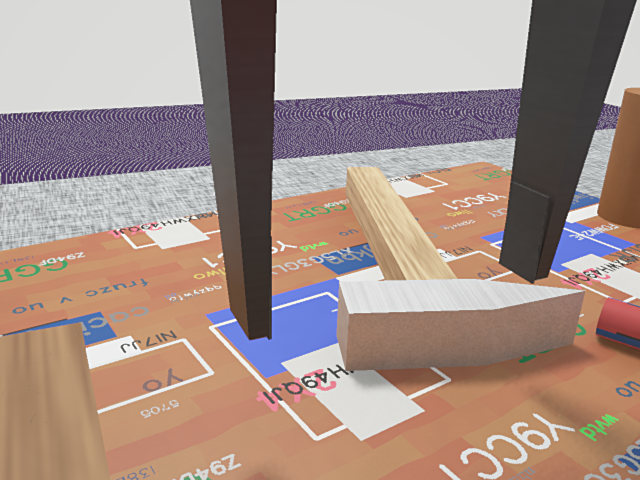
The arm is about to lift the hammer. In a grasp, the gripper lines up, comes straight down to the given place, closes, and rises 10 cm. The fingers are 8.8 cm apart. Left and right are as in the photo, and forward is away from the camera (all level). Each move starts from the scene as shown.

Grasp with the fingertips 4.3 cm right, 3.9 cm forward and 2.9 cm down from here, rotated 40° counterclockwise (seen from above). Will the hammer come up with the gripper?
Yes.

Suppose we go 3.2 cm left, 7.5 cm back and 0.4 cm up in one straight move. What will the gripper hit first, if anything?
The cube

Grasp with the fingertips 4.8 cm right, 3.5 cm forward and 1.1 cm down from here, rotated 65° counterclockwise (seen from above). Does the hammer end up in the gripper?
No

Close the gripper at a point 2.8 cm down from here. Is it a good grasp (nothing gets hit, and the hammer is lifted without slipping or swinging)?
No.

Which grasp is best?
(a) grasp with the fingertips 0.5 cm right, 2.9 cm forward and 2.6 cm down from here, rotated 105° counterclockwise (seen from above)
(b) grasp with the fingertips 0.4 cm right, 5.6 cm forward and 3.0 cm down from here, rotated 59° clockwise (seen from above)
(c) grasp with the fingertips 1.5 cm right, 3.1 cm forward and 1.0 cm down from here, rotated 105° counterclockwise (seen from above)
(a)
